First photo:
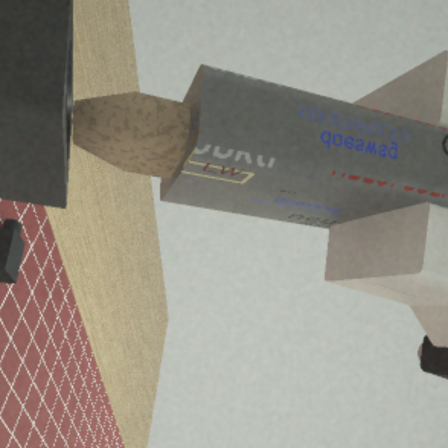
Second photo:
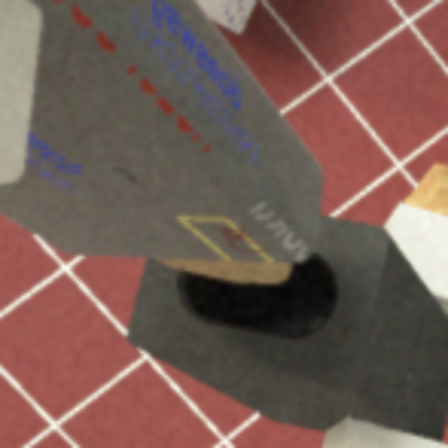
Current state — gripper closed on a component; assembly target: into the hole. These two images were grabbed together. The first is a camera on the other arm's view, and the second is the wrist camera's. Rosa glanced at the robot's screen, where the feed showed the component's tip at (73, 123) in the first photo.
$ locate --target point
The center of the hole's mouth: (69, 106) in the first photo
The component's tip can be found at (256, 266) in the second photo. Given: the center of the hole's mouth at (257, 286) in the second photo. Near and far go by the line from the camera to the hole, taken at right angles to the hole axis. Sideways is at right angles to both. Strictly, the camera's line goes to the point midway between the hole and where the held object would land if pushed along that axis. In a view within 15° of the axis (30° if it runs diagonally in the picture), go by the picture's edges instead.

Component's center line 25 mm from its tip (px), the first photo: (259, 161)
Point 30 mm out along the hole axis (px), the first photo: (288, 153)
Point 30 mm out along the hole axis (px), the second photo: (57, 119)
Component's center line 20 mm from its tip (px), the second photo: (139, 164)
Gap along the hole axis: 0.6 mm
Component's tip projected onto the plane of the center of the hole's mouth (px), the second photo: (258, 269)
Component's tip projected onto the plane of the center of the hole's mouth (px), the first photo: (68, 122)

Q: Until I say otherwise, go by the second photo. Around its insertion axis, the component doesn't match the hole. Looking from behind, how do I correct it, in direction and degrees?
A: Clockwise by 8.5°

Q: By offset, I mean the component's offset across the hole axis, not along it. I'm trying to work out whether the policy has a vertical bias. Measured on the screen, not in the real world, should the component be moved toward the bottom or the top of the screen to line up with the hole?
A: Bottom

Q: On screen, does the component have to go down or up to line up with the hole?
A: Down

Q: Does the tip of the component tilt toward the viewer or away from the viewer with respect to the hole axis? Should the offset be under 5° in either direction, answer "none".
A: none

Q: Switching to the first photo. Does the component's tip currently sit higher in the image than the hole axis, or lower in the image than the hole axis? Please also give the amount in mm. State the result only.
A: 1.7 mm lower

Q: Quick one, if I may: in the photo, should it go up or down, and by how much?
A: Up, 1.7 mm
